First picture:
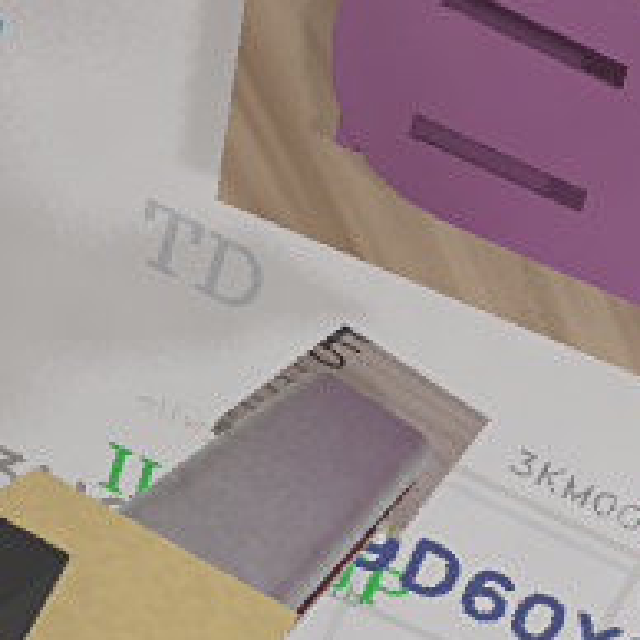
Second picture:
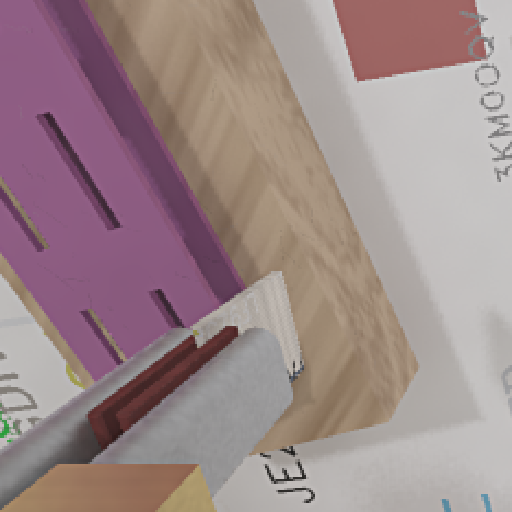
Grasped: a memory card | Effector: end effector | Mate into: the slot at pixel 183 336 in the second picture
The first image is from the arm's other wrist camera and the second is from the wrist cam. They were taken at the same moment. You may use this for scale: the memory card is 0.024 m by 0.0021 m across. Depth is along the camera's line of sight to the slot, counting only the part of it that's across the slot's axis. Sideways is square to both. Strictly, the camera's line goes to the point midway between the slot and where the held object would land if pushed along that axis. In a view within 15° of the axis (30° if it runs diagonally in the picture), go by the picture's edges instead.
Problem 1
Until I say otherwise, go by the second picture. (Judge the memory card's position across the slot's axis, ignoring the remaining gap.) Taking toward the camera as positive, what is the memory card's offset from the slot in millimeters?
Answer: 30.9 mm
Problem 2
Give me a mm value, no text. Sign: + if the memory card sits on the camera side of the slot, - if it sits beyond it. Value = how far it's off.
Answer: 30.9
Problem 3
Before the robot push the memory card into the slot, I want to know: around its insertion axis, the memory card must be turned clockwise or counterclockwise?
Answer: Counterclockwise
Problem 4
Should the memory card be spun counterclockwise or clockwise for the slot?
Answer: Counterclockwise
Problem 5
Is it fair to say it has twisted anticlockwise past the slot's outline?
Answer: No
